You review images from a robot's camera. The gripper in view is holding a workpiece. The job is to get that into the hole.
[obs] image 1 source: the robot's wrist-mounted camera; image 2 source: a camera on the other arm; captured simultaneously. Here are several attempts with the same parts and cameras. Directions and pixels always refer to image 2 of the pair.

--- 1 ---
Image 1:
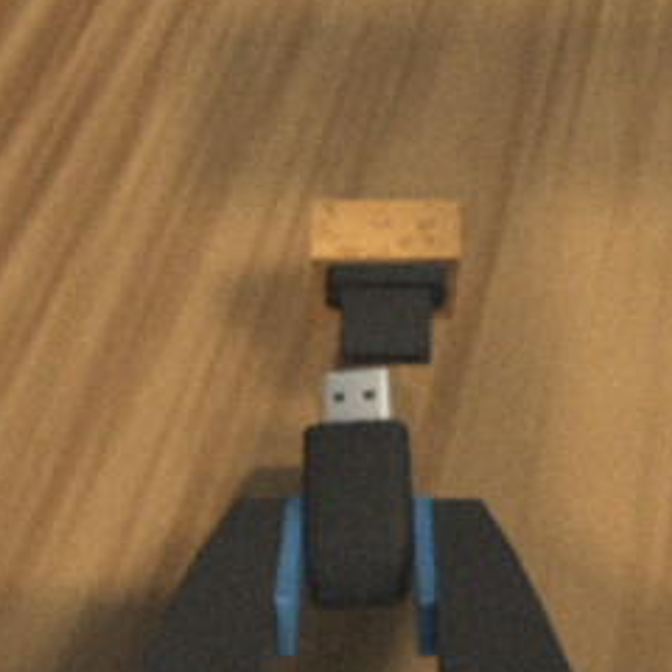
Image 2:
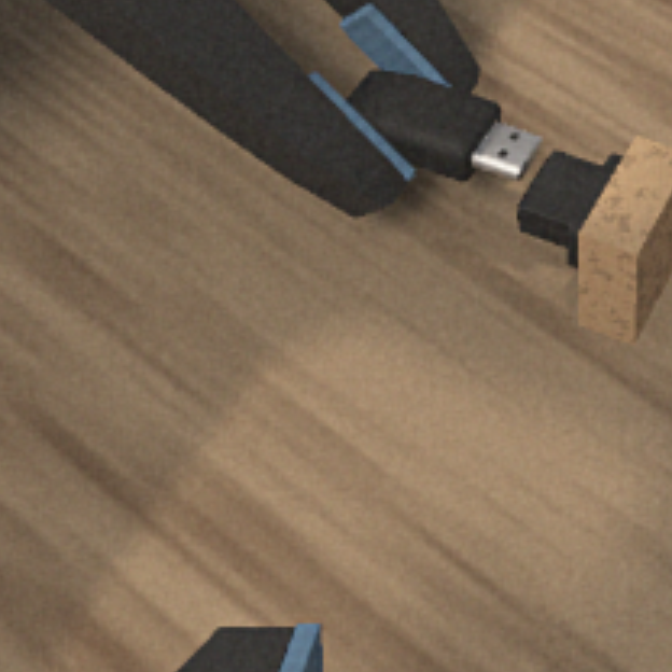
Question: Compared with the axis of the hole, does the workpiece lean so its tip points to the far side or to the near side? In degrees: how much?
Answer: far side, 3°
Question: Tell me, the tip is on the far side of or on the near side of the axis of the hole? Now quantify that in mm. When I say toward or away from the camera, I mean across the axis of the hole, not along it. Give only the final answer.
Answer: far side, 1 mm
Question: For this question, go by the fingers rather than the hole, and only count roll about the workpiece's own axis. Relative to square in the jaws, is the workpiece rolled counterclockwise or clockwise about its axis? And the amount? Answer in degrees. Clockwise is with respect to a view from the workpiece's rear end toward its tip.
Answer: counterclockwise, 5°
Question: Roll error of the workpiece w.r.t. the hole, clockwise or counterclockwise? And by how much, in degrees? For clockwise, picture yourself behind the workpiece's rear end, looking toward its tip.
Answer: counterclockwise, 5°
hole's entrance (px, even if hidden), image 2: (535, 189)
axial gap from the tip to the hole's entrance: 2 mm

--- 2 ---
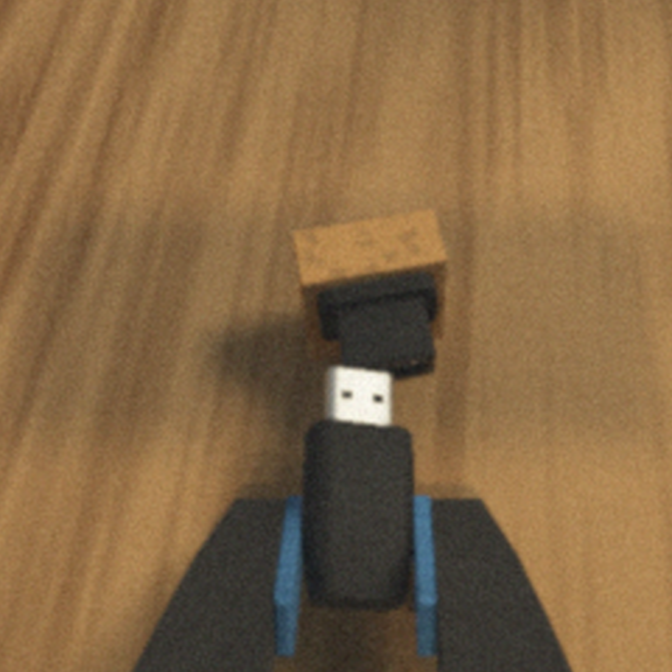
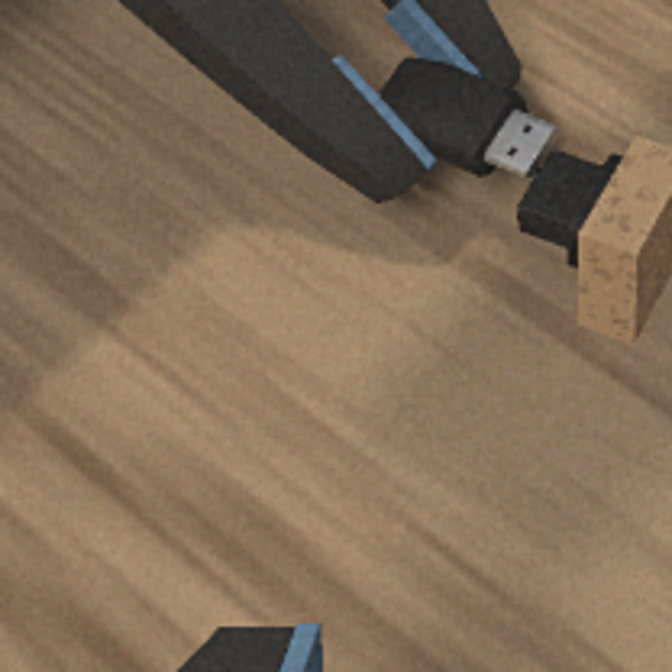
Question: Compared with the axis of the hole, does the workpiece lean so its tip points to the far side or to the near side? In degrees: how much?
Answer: near side, 13°
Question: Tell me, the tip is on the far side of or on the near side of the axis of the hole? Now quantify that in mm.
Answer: 0 mm
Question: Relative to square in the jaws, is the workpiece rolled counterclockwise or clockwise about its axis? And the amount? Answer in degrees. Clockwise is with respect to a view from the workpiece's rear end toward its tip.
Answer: clockwise, 19°
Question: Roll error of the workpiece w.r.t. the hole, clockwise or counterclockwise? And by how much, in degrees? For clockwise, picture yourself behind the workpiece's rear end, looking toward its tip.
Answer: clockwise, 19°
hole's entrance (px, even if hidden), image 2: (535, 189)
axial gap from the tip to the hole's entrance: 1 mm

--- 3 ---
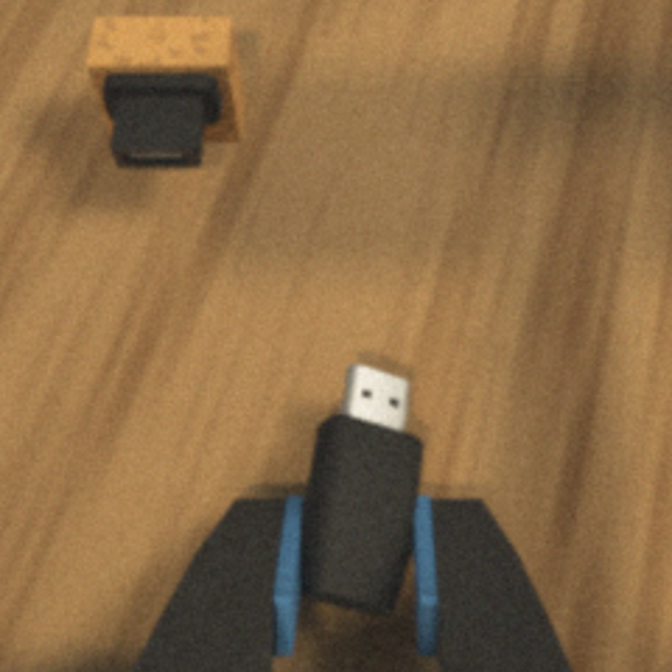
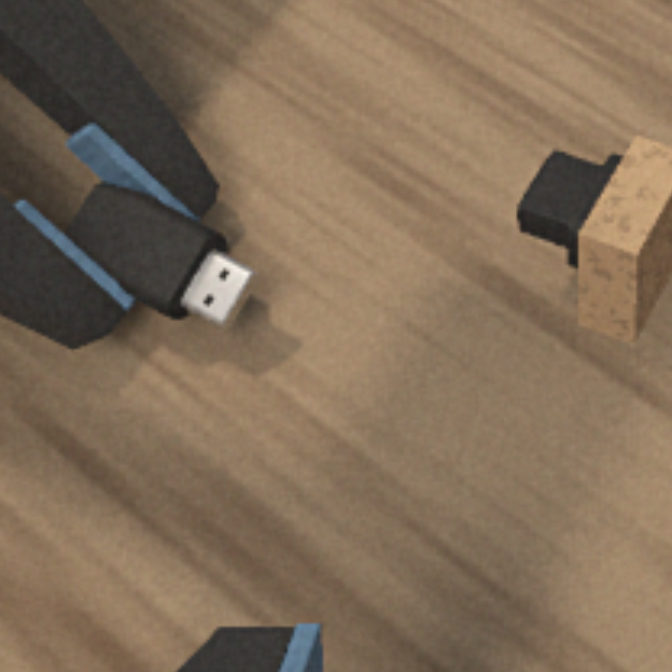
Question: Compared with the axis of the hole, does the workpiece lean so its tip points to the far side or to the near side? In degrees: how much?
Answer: near side, 4°
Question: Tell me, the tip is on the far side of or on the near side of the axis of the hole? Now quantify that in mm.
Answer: near side, 13 mm
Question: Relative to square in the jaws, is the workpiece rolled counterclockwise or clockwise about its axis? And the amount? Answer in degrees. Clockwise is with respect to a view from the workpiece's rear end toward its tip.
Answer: clockwise, 27°
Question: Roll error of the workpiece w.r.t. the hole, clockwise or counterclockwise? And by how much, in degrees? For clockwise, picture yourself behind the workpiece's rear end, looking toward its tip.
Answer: clockwise, 27°
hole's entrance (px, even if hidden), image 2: (535, 189)
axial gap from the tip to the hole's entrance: 27 mm

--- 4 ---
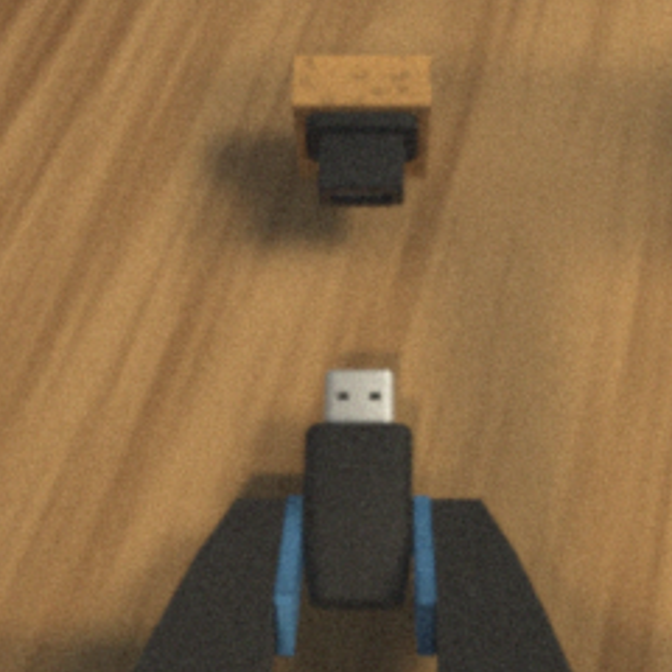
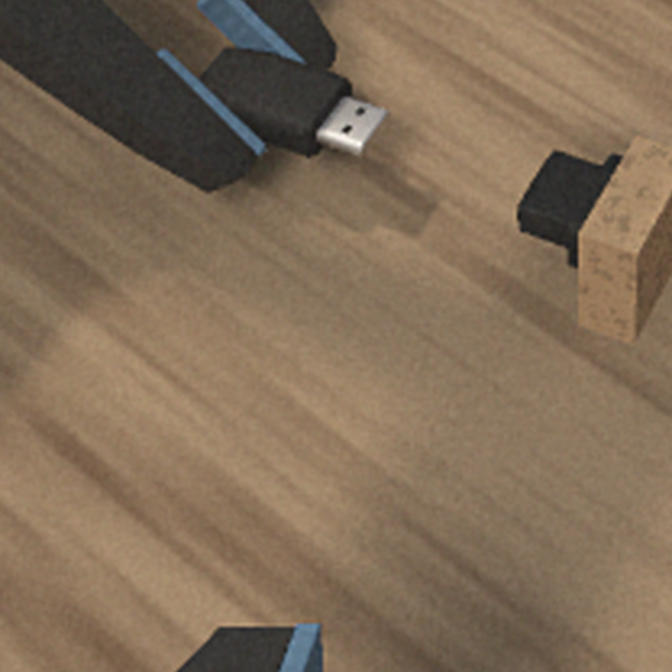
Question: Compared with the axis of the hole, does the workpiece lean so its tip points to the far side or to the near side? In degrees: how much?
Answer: 0°
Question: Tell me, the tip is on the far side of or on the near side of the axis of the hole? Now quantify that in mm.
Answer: 0 mm
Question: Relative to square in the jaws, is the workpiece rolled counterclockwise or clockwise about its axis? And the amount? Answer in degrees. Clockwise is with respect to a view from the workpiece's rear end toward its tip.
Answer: 0°
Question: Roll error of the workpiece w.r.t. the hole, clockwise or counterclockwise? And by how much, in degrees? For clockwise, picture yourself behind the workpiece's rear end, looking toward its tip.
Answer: 0°
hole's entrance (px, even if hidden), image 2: (535, 189)
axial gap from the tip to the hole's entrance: 24 mm

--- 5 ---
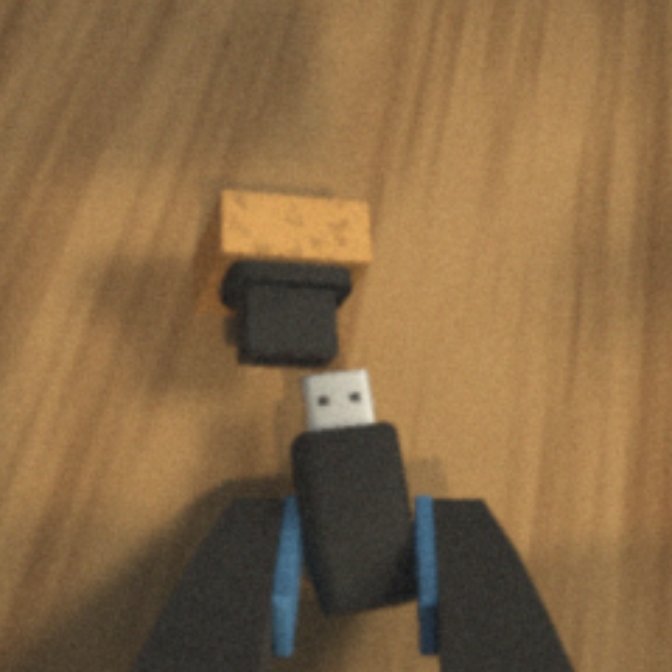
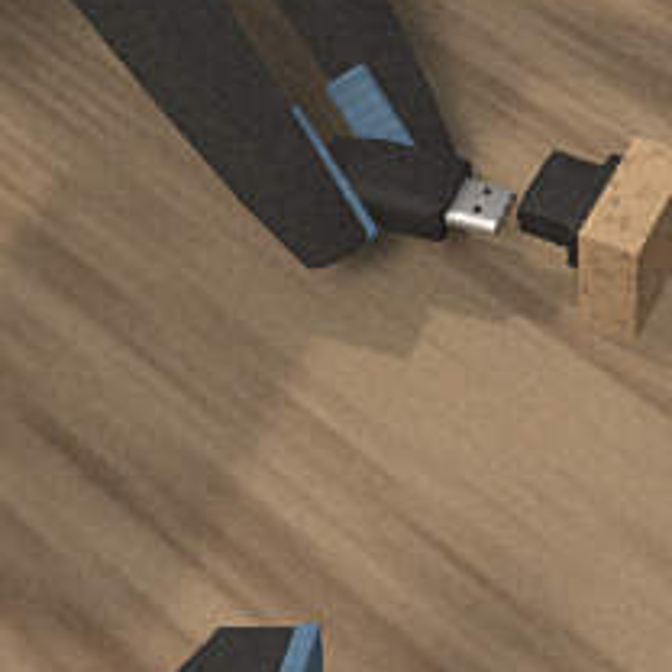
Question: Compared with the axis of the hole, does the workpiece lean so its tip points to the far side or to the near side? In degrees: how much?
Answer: far side, 3°
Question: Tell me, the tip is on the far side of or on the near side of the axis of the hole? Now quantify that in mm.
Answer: near side, 3 mm
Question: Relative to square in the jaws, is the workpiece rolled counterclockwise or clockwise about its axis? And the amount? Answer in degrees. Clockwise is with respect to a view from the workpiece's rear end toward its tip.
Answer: clockwise, 10°
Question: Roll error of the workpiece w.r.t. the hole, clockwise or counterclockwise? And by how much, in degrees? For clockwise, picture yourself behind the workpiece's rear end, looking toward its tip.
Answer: counterclockwise, 8°
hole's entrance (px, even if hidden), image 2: (535, 189)
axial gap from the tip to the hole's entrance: 2 mm

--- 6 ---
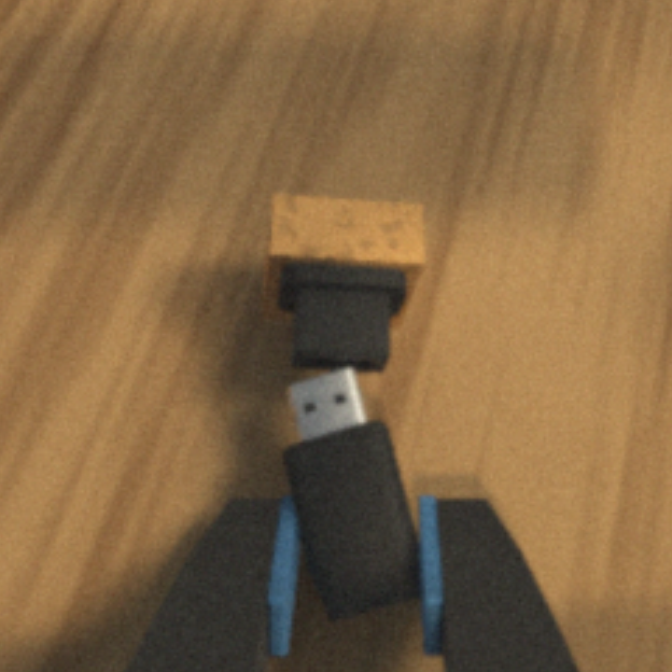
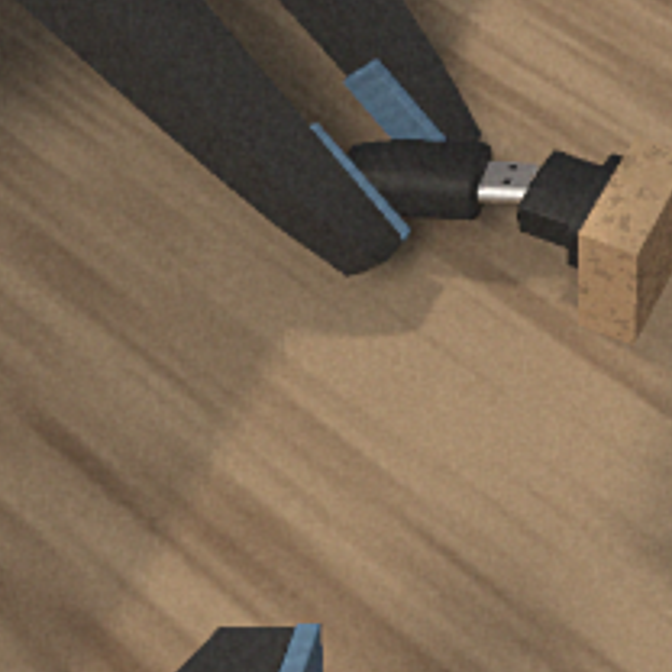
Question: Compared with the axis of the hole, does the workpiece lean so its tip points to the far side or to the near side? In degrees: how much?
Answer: far side, 6°
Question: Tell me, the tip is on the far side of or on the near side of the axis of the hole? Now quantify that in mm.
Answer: far side, 3 mm
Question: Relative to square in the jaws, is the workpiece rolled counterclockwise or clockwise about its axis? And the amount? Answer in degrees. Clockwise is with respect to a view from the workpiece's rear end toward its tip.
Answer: counterclockwise, 8°
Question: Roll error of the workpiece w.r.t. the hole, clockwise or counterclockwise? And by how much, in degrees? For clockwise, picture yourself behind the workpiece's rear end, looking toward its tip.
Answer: counterclockwise, 17°
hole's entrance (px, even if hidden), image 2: (535, 189)
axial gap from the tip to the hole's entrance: 1 mm
